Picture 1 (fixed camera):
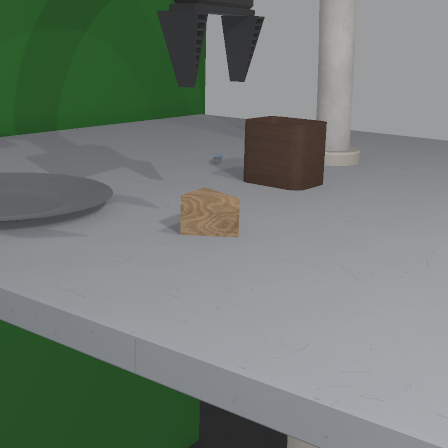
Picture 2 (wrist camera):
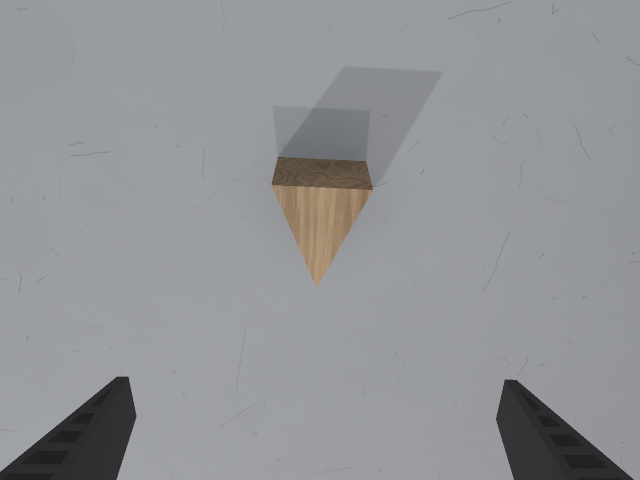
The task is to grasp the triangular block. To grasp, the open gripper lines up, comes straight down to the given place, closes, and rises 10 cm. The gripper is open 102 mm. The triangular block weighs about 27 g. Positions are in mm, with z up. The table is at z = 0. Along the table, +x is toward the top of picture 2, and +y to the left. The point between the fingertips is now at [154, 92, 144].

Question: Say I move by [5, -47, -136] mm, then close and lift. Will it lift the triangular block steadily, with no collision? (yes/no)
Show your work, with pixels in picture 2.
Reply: Open fingertips: [311, 194] and [513, 196]
Their height above the table: 8 mm
Way in: a finger hits the triangular block at [303, 205].
Answer: no

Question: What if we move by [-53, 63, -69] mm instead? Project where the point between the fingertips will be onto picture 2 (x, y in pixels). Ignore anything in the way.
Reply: [174, 374]

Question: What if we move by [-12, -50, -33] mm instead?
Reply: [462, 354]

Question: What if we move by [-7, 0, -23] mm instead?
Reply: [317, 362]

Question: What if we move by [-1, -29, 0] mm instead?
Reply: [419, 400]

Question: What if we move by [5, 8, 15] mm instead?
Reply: [281, 425]

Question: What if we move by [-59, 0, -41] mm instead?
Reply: [317, 435]

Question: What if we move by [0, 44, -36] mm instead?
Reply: [187, 321]
